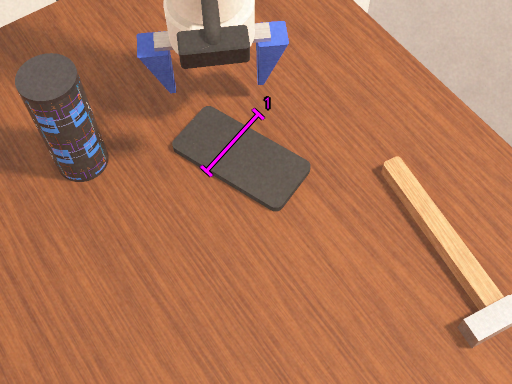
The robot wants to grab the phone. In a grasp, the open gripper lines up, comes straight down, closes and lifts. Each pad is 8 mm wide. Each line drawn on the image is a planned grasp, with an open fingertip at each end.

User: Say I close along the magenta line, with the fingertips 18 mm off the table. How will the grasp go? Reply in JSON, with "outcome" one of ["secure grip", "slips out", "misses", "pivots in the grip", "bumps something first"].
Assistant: {"outcome": "misses"}
